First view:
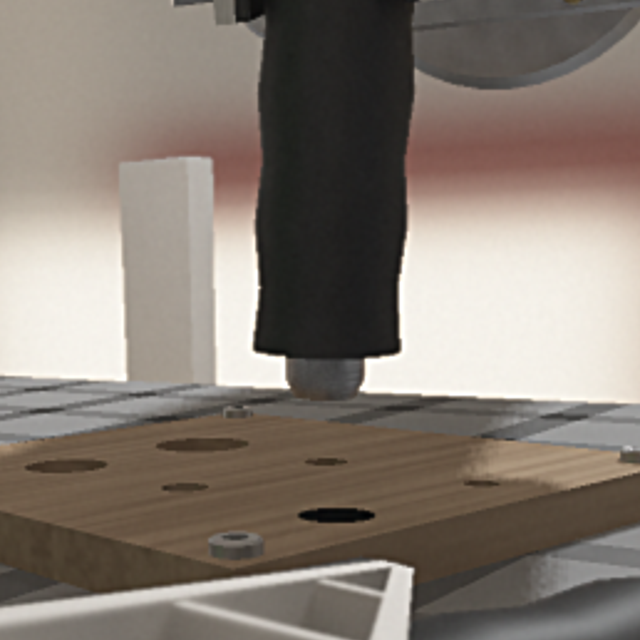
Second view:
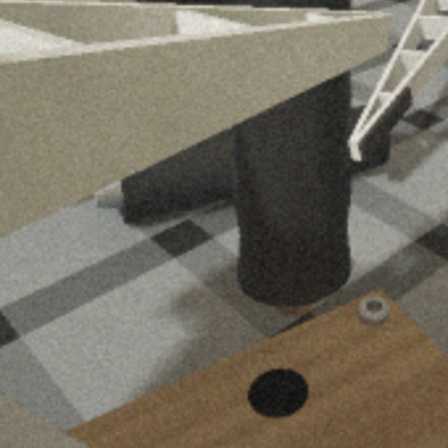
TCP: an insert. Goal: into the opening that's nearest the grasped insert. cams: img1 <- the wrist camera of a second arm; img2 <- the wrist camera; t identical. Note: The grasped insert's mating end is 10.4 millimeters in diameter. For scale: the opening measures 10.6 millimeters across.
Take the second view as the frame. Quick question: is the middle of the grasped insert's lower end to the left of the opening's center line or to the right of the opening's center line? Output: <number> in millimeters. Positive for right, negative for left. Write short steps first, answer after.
Tip at (295, 298), opening at (278, 392)
Gap along the axis ≈ 16.8 mm
Pushed straight in, it lands at (295, 374)
Its miss has a component of 16.4 px right
Scale that way ≈ 5.67 px/mm
Offset = 16.4 / 5.67 = 2.9 mm
So: 2.9
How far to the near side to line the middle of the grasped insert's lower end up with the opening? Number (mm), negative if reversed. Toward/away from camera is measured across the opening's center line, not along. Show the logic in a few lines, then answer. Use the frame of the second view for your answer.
The second view: tip at (295, 298), opening at (278, 392)
The first view: tip at (324, 396), opening at (336, 515)
Let g be the gap along the axis, d the offset away from the second view's camera, and s the offset to the right in the second view
s ≈ 2.9 mm
In the second view it looks 14.1 mm out along the axis: 0.68 g + 0.73 d - 0.01 s = 14.1
In the first view it looks 15.6 mm out along the axis: 0.98 g - 0.19 d - 0.07 s = 15.6
Solving: g = 16.8 mm, d = 3.7 mm
So: 3.7
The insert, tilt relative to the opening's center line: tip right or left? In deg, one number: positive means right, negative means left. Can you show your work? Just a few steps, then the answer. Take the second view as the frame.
Tip at (295, 298)
30 mm back along its center line: (292, 141)
If it were straight, that would be at (297, 146)
The difference has a component of 5.1 px left
At about 6.27 px/mm, that's 5.1 / 6.27 = 0.8 mm
Its top leans asin(0.8 / 30) = 2° that way, so its tip points right
So: 2
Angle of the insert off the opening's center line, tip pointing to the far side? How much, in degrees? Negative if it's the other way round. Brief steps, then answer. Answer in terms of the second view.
If it were straight, the insert would be seen about 49° from end-on
It's seen about 52° from end-on
Its top leans 52 - 49 = 3° to the far side, so its tip points to the near side
So: -3
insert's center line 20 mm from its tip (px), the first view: (330, 240)
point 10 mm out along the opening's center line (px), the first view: (336, 442)
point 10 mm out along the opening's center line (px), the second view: (278, 347)
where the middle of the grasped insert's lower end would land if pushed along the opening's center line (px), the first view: (324, 521)
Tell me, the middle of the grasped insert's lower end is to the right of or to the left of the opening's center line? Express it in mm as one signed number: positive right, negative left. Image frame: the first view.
-1.6
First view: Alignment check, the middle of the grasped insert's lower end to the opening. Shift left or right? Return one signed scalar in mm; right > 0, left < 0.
1.6
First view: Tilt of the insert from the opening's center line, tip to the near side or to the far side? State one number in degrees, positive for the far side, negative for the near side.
2
